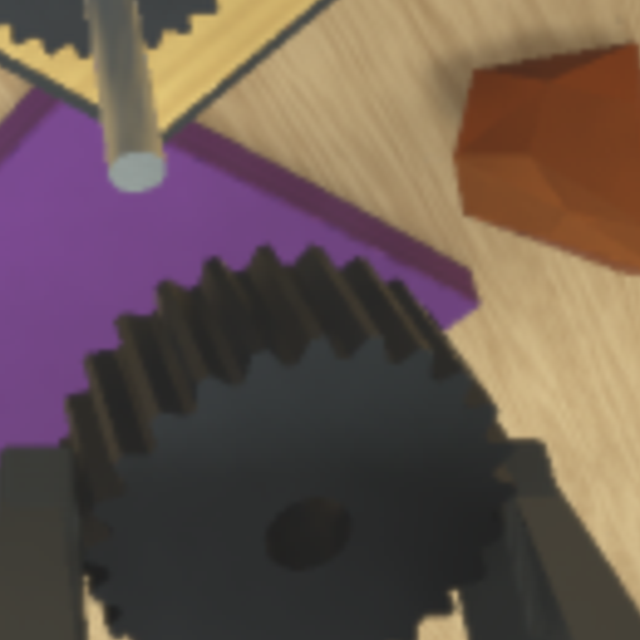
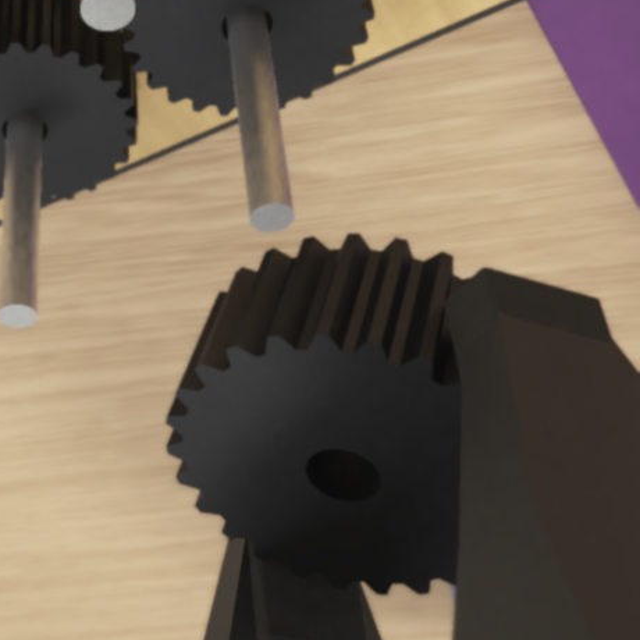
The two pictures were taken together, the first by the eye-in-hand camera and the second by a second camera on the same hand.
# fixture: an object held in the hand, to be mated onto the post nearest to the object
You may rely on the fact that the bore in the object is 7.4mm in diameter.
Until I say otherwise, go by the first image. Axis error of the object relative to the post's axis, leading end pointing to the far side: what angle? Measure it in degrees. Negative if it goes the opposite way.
22
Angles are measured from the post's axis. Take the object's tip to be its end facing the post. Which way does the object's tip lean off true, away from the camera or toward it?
Away
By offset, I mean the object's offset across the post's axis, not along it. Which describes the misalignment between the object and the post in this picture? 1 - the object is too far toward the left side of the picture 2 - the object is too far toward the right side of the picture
2
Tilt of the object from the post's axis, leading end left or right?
Left
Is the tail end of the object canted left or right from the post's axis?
Right
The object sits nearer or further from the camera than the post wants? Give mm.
Further, 6 mm.
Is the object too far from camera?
Yes
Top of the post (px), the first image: (137, 171)
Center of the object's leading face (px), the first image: (260, 428)
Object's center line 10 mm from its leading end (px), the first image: (290, 495)
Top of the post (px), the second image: (272, 218)
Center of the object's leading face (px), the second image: (370, 370)
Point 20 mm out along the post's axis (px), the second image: (289, 349)
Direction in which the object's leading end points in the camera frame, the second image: [0.35, -0.62, 0.70]
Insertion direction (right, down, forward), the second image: [0.00, -0.80, 0.59]
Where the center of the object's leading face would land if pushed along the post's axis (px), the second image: (336, 181)
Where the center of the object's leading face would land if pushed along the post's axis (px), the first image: (219, 199)
